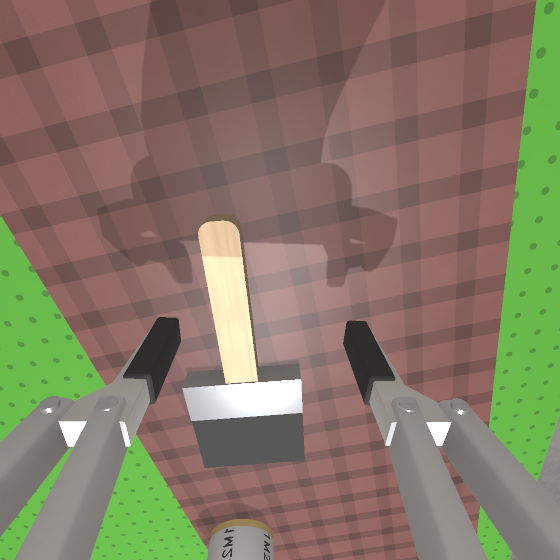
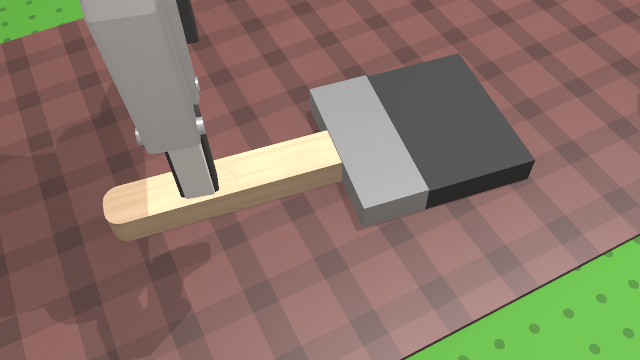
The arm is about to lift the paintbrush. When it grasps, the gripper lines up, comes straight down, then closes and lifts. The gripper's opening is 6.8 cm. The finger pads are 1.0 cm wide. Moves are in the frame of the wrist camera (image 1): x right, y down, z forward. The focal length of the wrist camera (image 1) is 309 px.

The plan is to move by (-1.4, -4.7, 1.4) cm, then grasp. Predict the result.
It's held firmly, and lifts cleanly.

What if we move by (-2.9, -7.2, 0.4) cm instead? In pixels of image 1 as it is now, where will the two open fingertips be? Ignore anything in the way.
(114, 158) and (275, 165)
